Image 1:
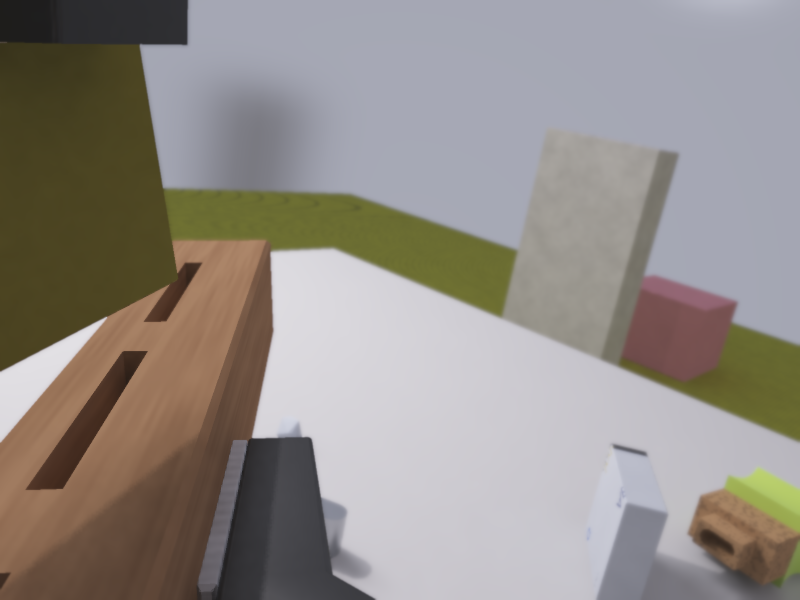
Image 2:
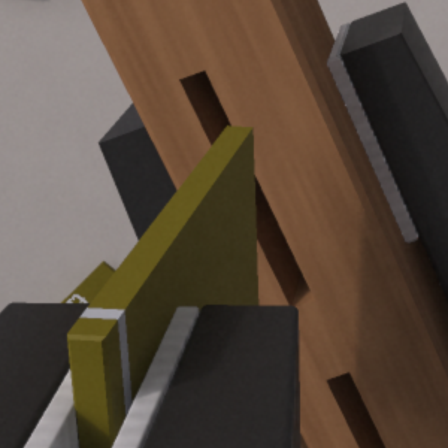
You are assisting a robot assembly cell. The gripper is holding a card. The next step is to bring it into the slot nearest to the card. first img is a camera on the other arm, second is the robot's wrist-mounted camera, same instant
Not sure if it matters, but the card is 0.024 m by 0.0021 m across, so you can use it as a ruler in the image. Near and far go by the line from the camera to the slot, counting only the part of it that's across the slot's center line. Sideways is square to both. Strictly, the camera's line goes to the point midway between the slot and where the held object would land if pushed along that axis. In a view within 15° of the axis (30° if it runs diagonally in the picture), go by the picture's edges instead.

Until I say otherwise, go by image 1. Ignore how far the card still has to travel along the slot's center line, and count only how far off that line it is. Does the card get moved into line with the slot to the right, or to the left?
right
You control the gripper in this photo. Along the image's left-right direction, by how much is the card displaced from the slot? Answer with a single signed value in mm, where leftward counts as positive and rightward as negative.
+1 mm
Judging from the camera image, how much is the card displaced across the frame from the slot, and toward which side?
1 mm toward the left
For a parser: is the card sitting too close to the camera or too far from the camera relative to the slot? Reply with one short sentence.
It is too close to the camera.
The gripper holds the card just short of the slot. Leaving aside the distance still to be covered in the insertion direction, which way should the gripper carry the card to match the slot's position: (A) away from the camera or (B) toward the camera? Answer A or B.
A
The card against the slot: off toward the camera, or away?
toward the camera
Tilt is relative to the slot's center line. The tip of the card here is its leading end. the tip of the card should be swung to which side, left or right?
left
